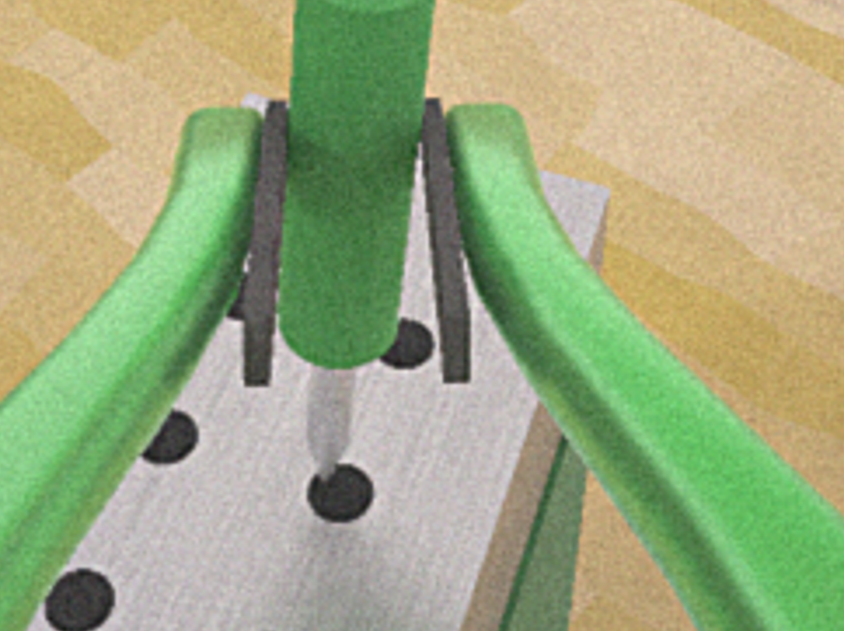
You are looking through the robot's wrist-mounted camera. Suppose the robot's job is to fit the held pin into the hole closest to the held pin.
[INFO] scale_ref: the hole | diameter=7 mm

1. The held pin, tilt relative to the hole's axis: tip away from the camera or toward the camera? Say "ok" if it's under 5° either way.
ok
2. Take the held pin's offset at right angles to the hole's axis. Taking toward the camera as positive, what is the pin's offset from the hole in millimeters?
-1.2 mm
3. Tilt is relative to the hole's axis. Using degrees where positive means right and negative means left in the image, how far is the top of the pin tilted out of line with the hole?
4°
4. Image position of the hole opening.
(340, 492)
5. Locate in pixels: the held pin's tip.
(324, 477)
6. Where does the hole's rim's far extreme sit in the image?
(339, 463)
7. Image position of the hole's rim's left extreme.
(306, 494)
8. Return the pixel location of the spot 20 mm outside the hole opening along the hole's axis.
(338, 372)
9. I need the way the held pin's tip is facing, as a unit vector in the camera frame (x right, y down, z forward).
[-0.07, 0.80, 0.60]
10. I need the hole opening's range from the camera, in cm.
19.9 cm
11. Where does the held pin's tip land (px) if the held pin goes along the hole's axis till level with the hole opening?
(324, 483)
